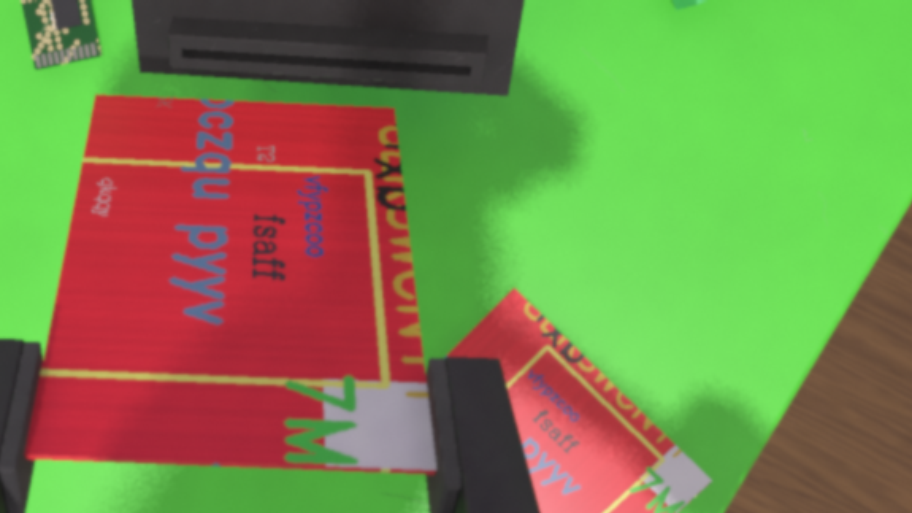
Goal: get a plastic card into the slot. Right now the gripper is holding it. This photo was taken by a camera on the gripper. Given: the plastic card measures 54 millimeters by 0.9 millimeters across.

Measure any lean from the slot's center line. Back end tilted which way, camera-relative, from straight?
Toward the camera.
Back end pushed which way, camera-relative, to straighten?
Away from the camera.
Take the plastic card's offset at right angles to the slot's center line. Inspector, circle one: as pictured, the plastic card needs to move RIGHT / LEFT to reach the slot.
Right
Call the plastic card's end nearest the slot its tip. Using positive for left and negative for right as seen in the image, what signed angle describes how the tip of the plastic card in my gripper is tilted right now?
7°
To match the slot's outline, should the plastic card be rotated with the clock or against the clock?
against
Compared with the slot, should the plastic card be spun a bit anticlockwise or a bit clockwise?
anticlockwise
